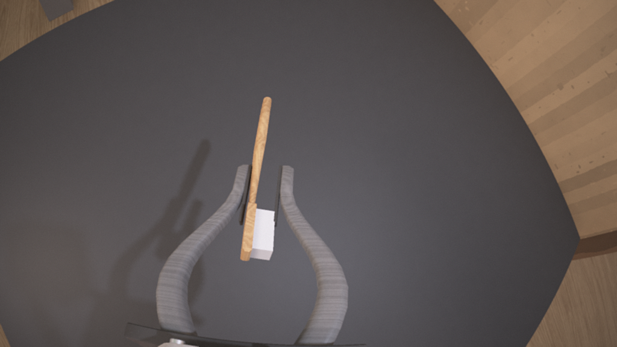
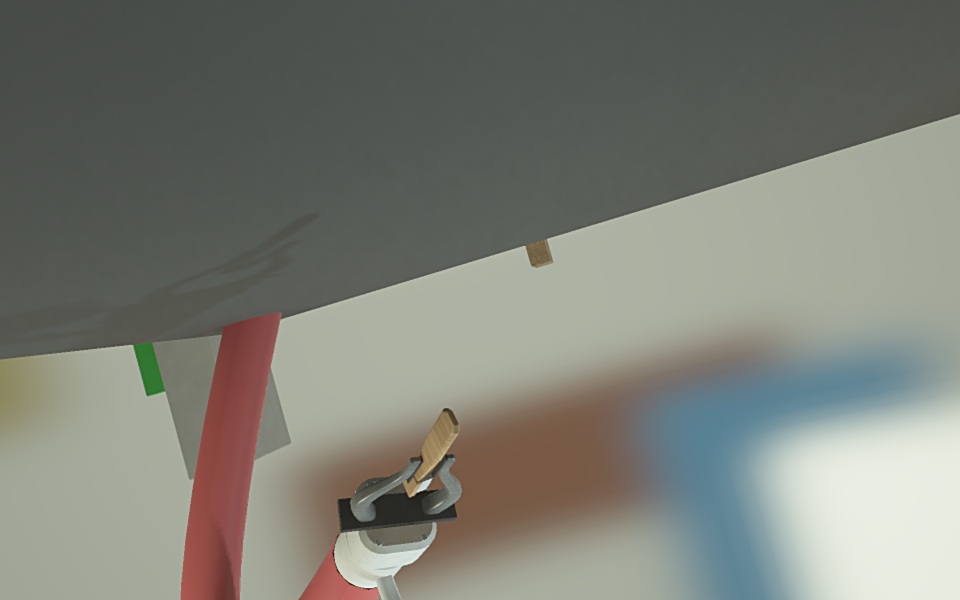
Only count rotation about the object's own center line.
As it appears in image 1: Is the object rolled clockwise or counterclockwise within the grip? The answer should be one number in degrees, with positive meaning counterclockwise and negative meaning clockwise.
-15
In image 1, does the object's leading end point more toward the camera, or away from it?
away
